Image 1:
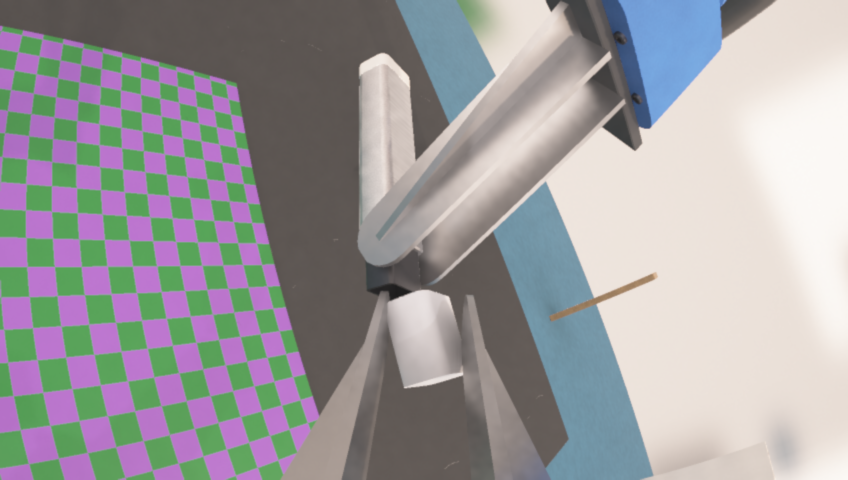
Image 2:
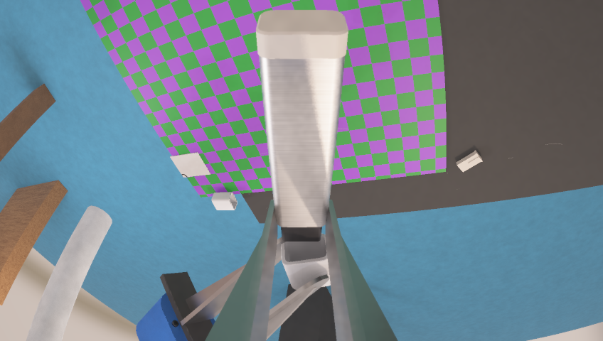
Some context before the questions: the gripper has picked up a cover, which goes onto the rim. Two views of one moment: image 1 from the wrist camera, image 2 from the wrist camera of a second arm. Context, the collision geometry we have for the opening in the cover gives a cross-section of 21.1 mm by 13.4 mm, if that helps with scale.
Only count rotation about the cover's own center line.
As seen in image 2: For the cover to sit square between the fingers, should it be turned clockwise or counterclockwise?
Counterclockwise
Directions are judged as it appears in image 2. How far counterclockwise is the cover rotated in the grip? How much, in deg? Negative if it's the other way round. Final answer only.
-26
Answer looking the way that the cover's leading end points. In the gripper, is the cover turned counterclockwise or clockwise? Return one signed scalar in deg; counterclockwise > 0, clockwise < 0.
26
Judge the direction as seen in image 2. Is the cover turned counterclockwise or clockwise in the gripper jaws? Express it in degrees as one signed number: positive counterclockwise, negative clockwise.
-26
